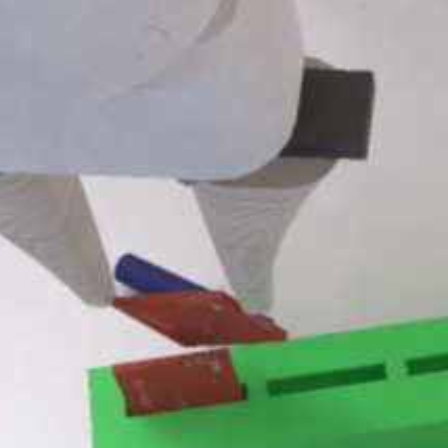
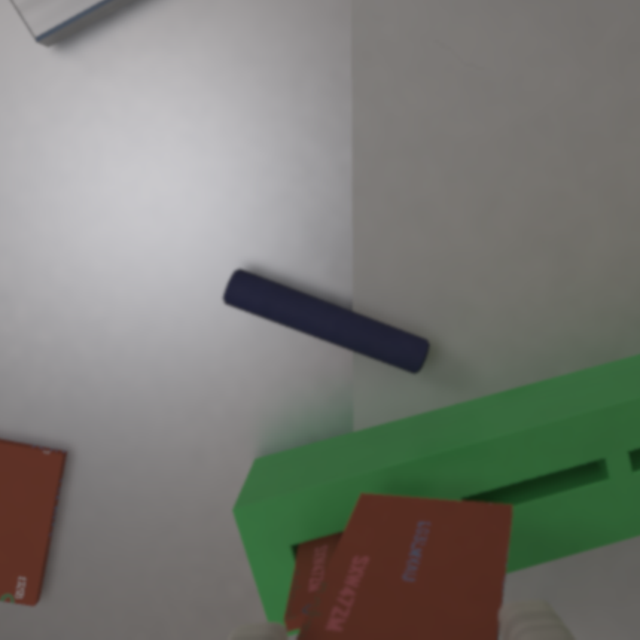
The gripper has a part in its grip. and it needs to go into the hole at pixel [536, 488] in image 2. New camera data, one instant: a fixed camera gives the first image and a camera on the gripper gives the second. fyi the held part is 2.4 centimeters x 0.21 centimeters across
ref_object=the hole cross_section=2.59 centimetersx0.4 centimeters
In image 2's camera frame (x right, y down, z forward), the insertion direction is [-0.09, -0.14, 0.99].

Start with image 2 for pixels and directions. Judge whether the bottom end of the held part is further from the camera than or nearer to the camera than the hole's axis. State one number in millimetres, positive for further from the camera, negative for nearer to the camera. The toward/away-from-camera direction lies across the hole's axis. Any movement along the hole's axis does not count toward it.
-9

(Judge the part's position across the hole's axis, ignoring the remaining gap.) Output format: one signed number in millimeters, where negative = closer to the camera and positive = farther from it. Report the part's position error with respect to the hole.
-9
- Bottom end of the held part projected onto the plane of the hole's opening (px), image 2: (430, 476)
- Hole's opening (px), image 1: (326, 379)
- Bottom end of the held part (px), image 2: (435, 503)

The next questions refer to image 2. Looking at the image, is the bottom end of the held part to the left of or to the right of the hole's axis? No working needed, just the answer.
Left

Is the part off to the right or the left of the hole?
It's off to the left.

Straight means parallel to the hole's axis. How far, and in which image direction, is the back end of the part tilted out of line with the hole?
18° to the left

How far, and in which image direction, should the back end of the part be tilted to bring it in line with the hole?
18° to the right
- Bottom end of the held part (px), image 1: (236, 340)
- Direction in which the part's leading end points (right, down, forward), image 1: [0.28, 0.25, 0.93]

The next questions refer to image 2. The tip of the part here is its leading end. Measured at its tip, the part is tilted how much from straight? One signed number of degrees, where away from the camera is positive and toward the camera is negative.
-7°

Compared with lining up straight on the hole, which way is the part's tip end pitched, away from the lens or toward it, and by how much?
Toward the lens, 7°
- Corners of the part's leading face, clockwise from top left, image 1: (185, 338), (288, 332), (287, 341), (184, 348)

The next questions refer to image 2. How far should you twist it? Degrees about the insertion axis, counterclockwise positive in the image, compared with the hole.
+12

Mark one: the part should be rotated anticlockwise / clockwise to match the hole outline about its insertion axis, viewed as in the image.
anticlockwise
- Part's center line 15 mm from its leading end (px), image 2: (416, 573)
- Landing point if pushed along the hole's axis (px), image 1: (243, 361)
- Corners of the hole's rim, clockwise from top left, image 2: (462, 498), (605, 458), (610, 479), (467, 519)
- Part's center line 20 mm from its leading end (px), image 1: (193, 314)

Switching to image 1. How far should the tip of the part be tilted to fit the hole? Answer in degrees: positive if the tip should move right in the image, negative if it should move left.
-19°

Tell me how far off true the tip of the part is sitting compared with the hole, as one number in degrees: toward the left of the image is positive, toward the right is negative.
-19°
